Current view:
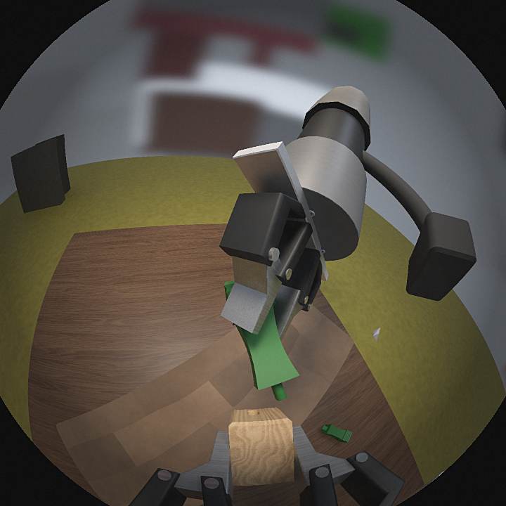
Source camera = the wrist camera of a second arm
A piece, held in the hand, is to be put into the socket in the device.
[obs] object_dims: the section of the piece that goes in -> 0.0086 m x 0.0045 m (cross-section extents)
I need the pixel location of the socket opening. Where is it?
[253, 412]

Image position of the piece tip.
[281, 398]

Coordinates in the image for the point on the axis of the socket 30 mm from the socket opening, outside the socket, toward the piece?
[250, 354]

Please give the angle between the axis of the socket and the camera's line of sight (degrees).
76°

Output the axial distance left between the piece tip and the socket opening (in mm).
6.9 mm

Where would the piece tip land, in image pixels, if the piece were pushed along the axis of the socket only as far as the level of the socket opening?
[282, 411]

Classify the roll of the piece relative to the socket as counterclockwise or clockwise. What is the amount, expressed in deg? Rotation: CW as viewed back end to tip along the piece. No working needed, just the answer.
counterclockwise, 1°

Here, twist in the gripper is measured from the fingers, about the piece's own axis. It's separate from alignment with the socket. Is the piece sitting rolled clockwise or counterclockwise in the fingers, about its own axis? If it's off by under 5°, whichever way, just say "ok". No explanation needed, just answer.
counterclockwise

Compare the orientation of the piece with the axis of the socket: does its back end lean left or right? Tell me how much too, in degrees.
left, 15°

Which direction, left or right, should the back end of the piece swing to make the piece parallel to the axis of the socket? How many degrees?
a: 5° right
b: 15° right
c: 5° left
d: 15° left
b

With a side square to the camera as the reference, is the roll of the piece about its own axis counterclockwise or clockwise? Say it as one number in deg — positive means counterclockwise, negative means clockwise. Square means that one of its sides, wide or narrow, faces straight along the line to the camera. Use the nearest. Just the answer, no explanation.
9

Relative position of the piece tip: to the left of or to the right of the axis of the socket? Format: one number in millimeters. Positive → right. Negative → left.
13.0

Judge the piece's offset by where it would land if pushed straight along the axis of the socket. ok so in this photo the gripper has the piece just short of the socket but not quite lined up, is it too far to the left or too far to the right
too far to the right
